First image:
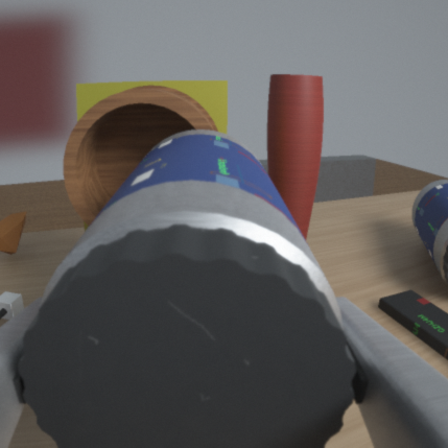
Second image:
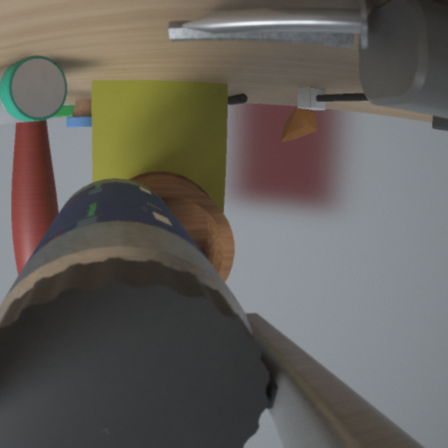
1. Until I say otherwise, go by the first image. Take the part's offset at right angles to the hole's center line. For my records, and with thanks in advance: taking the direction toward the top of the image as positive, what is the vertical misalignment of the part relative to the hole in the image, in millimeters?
-11.0 mm
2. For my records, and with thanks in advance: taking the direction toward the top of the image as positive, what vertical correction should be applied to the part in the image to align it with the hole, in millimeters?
+11.0 mm
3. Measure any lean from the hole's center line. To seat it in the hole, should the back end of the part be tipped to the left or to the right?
right
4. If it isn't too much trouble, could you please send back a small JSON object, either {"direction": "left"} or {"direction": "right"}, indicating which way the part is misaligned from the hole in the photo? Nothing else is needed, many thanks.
{"direction": "right"}
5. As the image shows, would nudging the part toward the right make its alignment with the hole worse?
Yes
